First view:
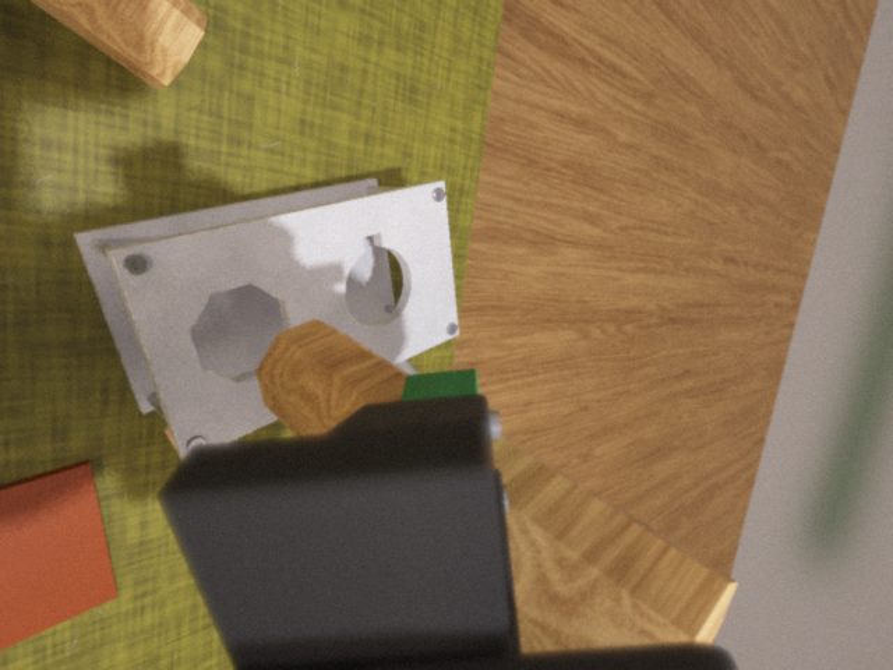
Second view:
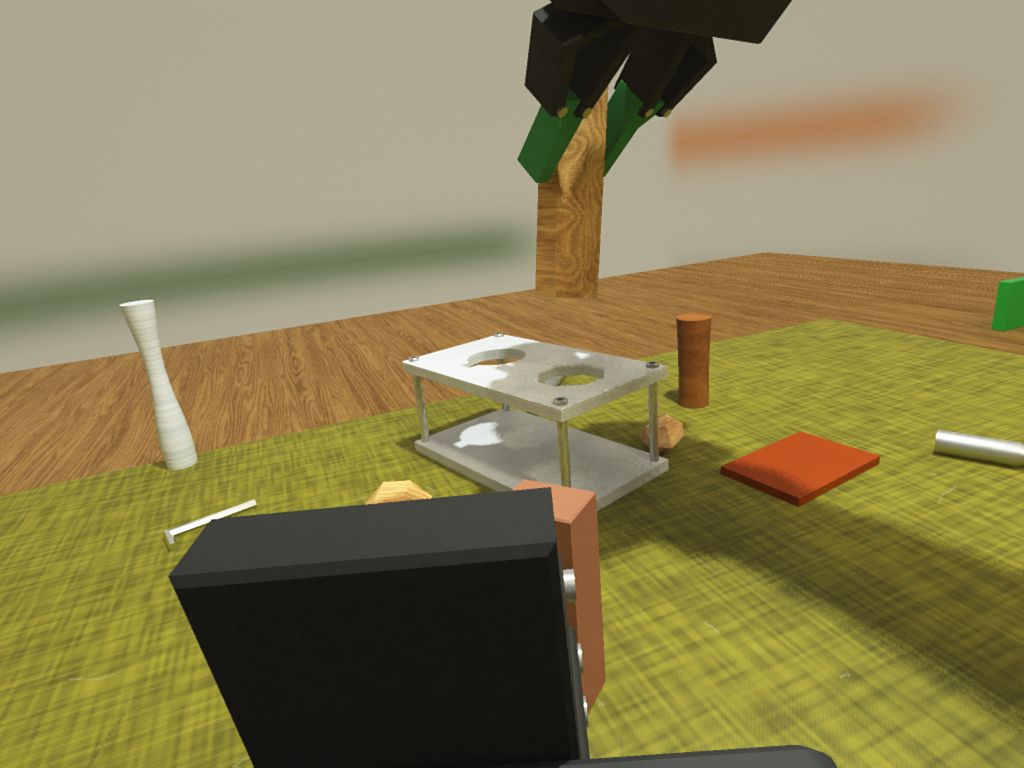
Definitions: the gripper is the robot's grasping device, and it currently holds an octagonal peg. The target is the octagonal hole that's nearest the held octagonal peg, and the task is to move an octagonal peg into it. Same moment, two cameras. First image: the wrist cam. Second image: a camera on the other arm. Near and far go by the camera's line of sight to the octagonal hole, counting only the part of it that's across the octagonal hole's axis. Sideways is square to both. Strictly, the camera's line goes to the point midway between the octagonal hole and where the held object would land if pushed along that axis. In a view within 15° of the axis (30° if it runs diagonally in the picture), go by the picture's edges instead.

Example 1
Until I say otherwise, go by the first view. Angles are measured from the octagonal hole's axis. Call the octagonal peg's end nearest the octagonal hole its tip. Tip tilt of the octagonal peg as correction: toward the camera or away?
As correction, the tip should be tilted 6.0° away from the camera.
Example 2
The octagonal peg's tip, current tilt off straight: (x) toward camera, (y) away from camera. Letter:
x
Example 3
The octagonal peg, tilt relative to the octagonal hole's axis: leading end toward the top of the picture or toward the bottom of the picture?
up
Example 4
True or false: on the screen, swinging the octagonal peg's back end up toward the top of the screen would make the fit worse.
False
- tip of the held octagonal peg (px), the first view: (305,367)
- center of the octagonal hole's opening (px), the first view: (245,334)
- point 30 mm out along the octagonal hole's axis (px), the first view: (282,354)
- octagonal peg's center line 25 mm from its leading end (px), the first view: (349,401)
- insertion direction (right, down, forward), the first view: [-0.69, -0.22, 0.69]
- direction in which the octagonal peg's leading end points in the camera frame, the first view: [-0.69, -0.35, 0.63]
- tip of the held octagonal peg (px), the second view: (565,295)
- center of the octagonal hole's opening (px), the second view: (570,374)
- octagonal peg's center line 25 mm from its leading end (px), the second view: (567,245)
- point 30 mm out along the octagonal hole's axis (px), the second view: (566,319)
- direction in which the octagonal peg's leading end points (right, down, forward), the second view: [-0.02, 0.97, 0.22]
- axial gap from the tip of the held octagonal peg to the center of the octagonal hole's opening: 42.0 mm
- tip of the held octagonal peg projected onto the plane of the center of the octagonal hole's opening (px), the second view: (570,372)
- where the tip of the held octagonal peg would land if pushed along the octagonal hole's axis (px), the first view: (251,337)
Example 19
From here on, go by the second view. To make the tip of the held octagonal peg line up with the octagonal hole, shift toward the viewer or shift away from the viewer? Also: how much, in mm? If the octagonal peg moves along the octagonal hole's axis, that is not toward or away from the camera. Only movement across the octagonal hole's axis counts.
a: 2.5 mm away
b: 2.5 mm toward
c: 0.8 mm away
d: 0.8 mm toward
b
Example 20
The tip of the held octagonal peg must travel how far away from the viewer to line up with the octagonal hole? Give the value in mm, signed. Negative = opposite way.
-2.5
